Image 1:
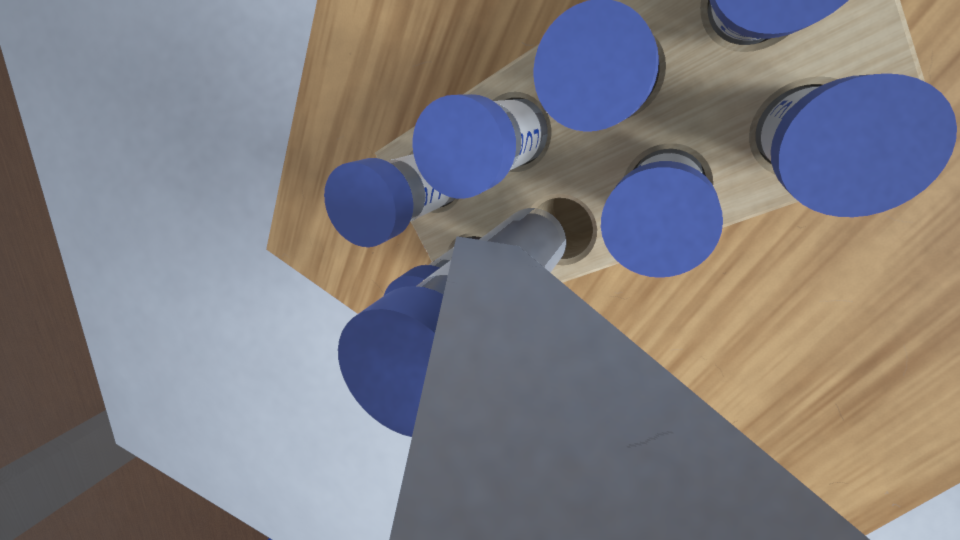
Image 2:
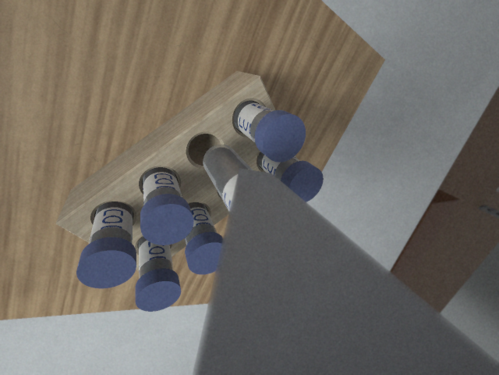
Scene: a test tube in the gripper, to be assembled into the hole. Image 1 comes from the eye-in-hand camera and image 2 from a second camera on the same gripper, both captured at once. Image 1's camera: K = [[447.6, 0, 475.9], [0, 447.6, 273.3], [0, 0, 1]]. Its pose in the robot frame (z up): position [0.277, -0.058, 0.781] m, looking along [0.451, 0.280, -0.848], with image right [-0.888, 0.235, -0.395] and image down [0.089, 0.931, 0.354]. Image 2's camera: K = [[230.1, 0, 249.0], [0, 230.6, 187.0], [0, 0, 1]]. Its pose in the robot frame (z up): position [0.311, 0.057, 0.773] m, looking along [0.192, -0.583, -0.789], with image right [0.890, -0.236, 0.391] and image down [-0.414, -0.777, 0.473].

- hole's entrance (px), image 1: x=559, y=230
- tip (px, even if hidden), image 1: x=534, y=239
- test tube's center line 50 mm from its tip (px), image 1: x=482, y=291
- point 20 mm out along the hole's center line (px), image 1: x=546, y=245
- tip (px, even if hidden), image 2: x=219, y=160
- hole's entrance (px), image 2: x=206, y=151
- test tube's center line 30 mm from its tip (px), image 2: x=234, y=179
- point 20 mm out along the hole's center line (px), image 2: x=213, y=161
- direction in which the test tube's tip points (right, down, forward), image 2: [-0.39, -0.47, 0.79]
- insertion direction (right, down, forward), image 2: [-0.39, -0.47, 0.79]
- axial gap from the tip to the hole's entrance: 18.2 mm
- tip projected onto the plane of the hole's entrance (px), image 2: x=212, y=151
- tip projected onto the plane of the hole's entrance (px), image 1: x=546, y=226
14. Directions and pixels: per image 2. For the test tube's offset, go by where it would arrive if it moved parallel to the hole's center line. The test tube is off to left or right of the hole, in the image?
Right
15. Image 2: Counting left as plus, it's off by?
-5.3 mm
